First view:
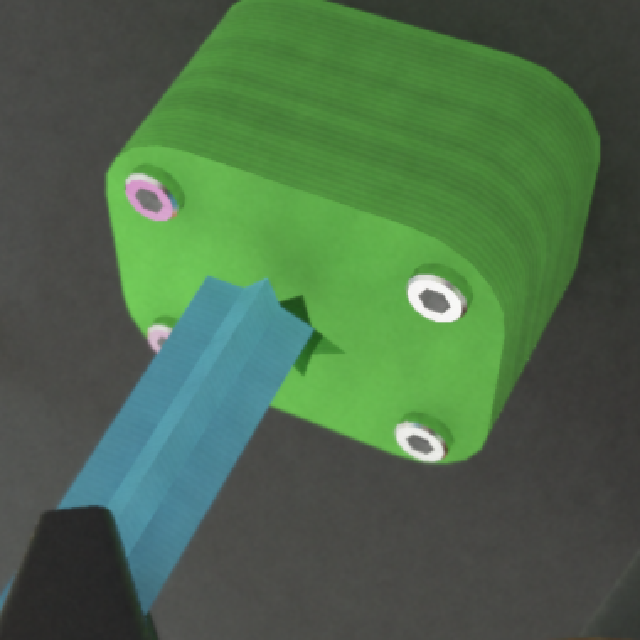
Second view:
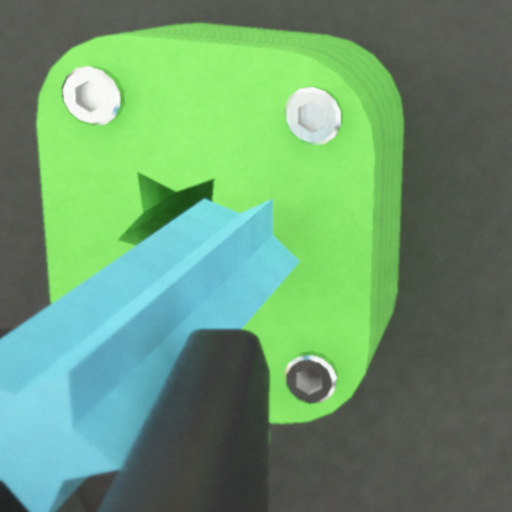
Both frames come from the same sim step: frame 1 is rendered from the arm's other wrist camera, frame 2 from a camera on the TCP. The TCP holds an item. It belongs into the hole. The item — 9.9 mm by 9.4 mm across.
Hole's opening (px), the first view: (284, 330)
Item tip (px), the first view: (257, 312)
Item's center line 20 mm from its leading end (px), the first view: (143, 498)
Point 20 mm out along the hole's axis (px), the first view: (175, 500)
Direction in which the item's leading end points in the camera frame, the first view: [0.47, -0.77, 0.43]
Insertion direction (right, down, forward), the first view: [0.49, -0.75, 0.44]
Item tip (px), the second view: (243, 244)
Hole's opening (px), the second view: (177, 226)
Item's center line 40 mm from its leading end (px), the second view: (39, 429)
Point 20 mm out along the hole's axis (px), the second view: (92, 285)
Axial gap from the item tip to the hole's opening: 4.6 mm
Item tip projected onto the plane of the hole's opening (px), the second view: (256, 232)
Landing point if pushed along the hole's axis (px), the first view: (282, 274)
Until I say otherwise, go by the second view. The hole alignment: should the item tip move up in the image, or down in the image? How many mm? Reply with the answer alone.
Up, 0.7 mm
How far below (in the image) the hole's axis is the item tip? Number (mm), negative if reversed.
0.7
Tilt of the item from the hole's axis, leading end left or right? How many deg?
Right, 1.2°
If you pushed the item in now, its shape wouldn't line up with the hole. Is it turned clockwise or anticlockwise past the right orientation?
It's turned anticlockwise past it.
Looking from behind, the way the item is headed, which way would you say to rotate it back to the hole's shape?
Clockwise.
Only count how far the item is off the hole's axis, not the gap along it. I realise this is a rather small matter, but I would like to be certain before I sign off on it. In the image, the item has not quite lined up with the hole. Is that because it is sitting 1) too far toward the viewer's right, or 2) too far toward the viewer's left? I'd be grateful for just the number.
1
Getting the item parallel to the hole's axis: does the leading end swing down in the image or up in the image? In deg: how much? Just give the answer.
Down, 0.9°
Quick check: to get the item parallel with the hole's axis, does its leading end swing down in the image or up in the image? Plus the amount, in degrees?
Down, 0.9°
